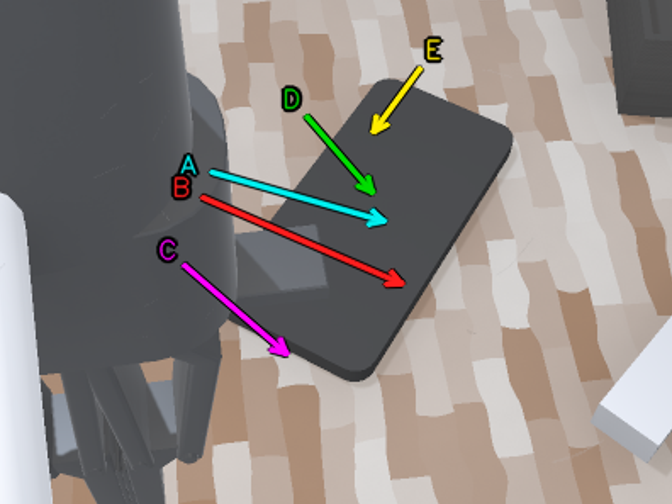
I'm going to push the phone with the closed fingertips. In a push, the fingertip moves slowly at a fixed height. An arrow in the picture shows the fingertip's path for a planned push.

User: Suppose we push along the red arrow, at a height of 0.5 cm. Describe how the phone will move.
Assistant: It slides, and turns counterclockwise by about 45° (seen from above).
